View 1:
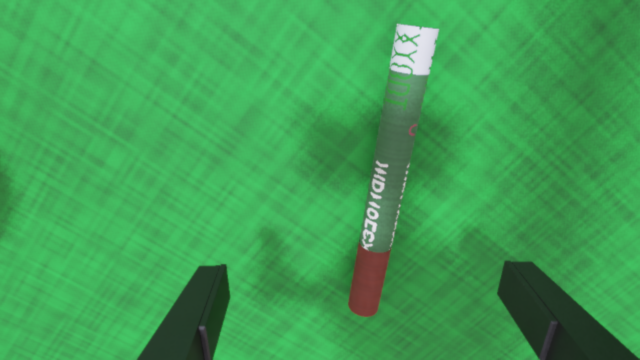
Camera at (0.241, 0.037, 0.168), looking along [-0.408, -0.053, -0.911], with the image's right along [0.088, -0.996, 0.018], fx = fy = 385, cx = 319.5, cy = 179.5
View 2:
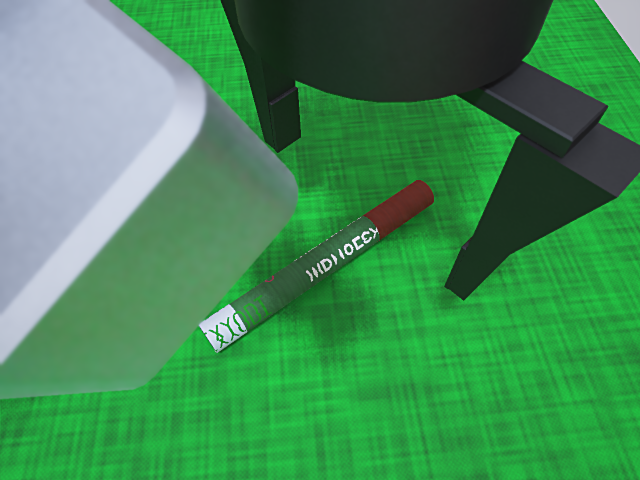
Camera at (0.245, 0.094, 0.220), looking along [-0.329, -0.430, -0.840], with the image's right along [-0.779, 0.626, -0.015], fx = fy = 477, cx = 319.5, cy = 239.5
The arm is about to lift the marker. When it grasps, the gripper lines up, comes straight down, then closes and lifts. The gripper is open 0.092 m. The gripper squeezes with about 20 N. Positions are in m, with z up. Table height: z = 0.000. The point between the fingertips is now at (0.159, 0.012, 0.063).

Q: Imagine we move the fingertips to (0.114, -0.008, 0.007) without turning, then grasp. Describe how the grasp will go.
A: It's held firmly, and lifts cleanly.
